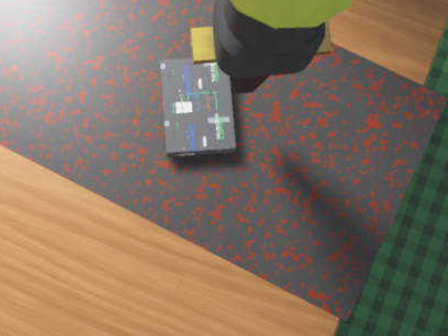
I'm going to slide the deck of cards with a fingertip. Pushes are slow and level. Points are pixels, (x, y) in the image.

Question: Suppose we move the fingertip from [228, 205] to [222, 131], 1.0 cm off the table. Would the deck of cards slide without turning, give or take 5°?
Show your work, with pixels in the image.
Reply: In the image, it goes mostly up.
The center of mass is at [197, 106].
The push's line passes right of the center of mass.
Pushing up, right of the center of mass, turns it counterclockwise.
Answer: No
